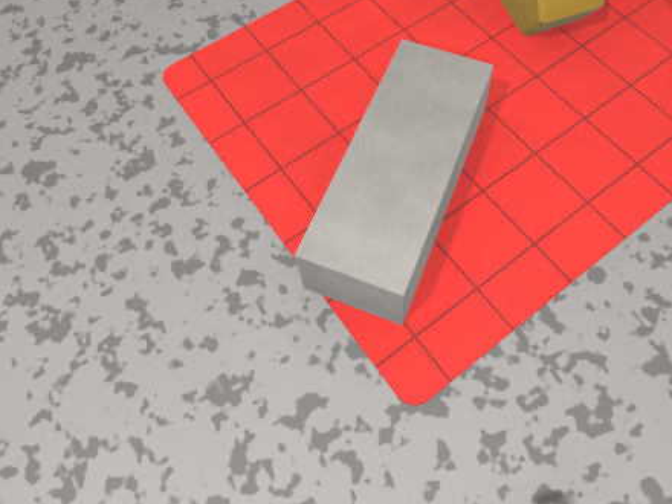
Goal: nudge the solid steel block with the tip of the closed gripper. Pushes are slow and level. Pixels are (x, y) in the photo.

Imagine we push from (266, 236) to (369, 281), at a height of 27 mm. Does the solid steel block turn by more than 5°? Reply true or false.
true
